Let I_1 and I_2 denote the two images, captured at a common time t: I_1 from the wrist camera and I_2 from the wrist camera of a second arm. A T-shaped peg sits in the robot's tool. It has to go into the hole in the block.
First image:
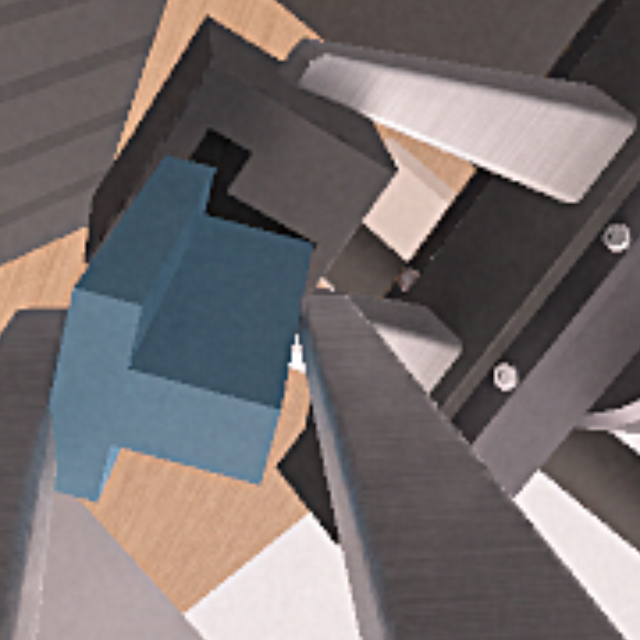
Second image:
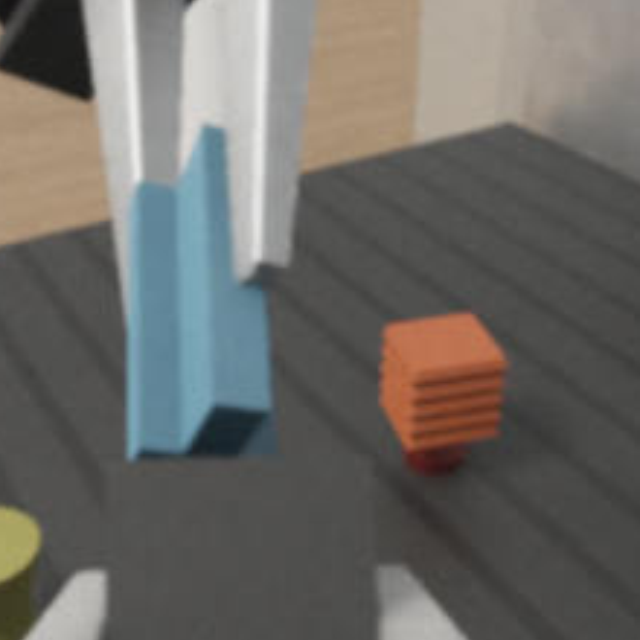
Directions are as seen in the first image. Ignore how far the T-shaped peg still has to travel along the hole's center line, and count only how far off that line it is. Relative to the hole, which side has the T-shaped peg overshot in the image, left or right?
Left

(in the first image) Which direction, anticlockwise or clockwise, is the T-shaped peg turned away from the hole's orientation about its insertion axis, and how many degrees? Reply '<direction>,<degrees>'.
anticlockwise,19

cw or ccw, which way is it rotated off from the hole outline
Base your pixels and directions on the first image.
ccw

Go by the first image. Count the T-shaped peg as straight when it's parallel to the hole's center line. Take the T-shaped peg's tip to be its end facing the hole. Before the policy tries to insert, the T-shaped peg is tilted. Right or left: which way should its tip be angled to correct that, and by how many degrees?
Left, 10 degrees

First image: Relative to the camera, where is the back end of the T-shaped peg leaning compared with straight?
Toward the camera
